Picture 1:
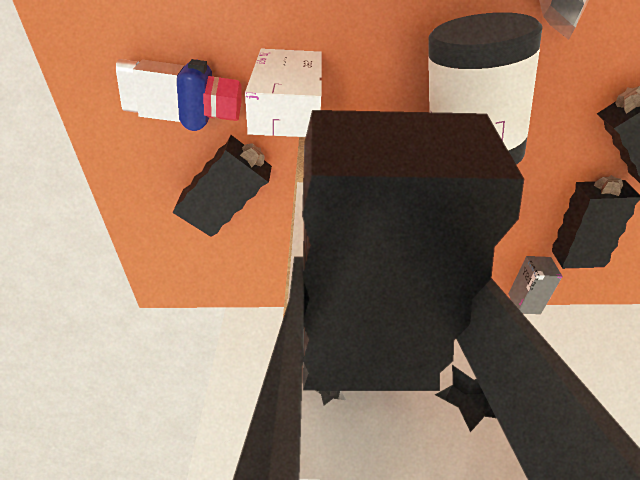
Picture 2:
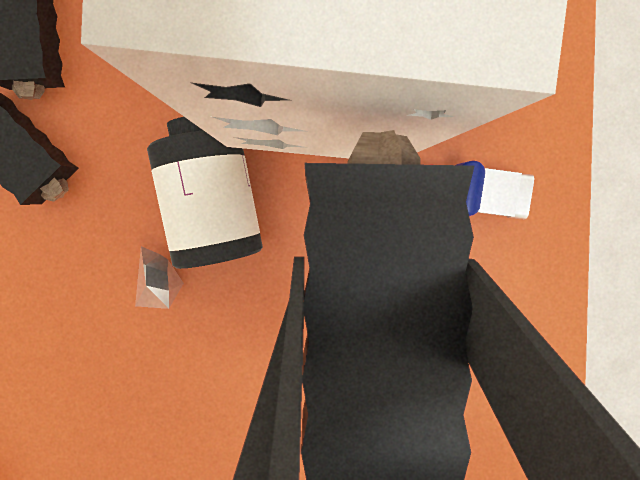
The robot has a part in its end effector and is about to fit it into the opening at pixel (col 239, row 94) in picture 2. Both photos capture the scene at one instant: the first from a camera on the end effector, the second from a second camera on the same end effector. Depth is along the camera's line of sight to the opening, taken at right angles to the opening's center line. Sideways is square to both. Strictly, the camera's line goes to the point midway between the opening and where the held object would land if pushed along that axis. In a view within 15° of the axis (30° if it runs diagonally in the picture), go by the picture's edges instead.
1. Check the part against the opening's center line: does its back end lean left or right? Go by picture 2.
Right
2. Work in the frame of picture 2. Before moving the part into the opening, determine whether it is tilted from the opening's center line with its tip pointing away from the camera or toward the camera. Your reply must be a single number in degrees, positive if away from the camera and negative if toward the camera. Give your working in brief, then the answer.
Tip at (381, 135)
50 mm back along its center line: (379, 341)
If it were straight, that would be at (361, 336)
The difference has a component of 5.9 px toward the camera
At about 1.4 px/mm, that's 5.9 / 1.4 = 4.2 mm
Its back end leans asin(4.2 / 50) = 5° that way, so its tip points away from the camera
=> 5
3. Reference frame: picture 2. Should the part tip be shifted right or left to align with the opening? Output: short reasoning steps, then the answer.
Tip at (381, 135), opening at (239, 94)
Gap along the axis ≈ 5.3 mm
Pushed straight in, it lands at (383, 113)
Its miss has a component of 145.0 px right
Scale that way ≈ 4.25 px/mm
Offset = 145.0 / 4.25 = 34.1 mm
=> Left
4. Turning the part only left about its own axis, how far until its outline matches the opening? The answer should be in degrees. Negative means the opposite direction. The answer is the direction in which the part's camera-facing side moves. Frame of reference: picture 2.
-1
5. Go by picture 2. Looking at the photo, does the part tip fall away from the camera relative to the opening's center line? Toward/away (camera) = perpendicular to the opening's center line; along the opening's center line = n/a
Yes
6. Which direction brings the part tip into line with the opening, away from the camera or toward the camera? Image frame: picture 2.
Toward
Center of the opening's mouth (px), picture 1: (472, 396)
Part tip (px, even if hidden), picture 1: (364, 368)
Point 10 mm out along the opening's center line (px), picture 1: (483, 378)
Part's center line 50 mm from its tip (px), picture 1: (386, 254)
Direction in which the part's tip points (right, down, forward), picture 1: [-0.03, 0.72, 0.70]
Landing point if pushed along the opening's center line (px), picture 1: (362, 378)
